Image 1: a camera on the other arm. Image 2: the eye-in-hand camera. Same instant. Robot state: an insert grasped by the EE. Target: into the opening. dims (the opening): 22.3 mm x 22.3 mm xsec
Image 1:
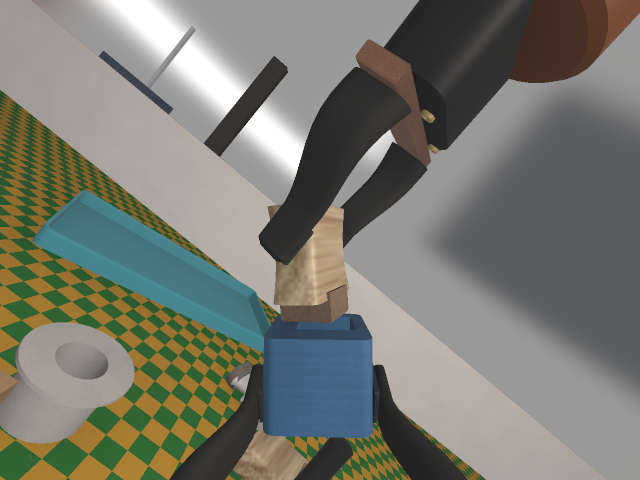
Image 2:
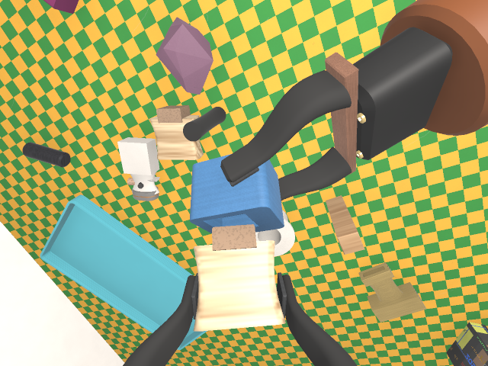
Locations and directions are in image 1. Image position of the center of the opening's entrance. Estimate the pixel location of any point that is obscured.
(325, 322)
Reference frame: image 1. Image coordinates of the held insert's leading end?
(316, 316)
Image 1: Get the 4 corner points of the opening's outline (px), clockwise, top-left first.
(301, 316), (350, 317), (354, 329), (297, 329)
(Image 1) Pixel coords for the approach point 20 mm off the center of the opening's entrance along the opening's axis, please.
(326, 275)
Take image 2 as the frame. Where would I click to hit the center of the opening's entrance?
(232, 223)
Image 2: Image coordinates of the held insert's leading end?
(233, 230)
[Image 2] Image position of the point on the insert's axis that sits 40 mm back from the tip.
(238, 310)
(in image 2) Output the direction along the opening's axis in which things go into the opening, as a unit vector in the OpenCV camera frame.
[-0.04, -0.89, 0.46]
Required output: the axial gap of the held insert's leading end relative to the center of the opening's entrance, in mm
2.5 mm
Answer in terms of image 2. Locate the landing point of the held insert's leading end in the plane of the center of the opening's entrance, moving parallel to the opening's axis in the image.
(233, 226)
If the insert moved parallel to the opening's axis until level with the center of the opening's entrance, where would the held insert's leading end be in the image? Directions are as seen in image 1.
(316, 321)
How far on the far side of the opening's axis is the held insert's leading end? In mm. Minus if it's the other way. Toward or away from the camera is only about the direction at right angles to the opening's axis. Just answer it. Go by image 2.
4.2
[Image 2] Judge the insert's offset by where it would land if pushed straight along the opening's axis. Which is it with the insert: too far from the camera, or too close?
Too far from the camera, 4.2 mm.
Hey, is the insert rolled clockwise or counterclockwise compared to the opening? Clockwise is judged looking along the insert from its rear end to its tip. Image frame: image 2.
clockwise
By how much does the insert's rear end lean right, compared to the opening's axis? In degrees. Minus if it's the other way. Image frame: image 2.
2
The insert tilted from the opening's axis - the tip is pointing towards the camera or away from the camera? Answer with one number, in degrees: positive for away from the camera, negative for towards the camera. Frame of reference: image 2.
-4
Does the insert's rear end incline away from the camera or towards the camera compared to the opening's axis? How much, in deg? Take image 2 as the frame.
away, 4°
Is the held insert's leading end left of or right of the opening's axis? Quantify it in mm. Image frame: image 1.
left, 4.1 mm
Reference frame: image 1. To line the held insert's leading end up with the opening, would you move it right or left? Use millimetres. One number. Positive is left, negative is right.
-4.1
